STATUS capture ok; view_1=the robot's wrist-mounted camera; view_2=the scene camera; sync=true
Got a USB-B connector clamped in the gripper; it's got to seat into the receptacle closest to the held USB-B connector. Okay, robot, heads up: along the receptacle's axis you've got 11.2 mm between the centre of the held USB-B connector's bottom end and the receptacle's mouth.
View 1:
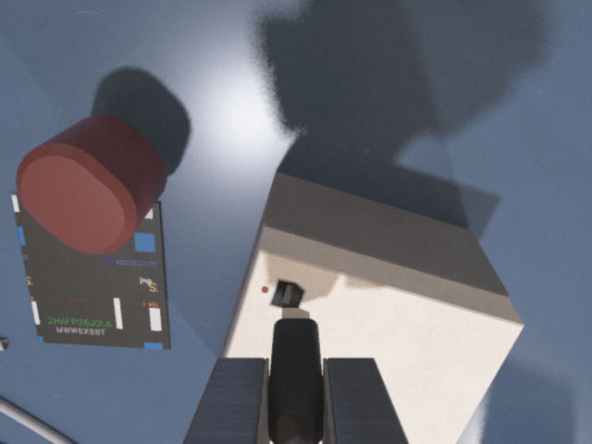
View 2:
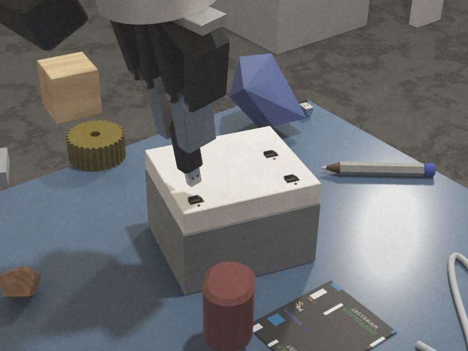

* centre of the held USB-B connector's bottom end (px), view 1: (295, 321)
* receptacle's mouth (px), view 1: (288, 296)
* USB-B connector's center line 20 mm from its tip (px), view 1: (295, 360)
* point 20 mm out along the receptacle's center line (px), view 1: (283, 338)
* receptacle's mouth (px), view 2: (195, 199)
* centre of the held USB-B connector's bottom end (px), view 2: (193, 182)
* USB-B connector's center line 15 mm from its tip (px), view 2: (189, 162)
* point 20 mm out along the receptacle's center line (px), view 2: (194, 172)
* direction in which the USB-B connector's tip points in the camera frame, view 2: [0.12, 0.79, 0.60]
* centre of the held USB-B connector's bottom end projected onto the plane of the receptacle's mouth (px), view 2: (193, 197)
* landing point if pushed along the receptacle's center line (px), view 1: (297, 298)
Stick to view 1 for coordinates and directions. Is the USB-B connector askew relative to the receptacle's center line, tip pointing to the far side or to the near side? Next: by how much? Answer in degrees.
far side, 8°
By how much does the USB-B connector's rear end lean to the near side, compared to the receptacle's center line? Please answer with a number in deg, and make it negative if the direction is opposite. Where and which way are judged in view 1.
8
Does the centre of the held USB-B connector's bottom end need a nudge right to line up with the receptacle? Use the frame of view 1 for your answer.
no
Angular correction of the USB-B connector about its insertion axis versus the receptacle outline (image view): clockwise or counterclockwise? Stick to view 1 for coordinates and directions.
clockwise
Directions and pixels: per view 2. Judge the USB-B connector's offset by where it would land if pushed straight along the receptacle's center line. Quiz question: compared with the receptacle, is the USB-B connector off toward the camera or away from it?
Away from it
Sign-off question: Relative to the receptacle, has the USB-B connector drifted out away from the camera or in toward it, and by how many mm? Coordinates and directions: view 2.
Out away from the camera, 2.6 mm
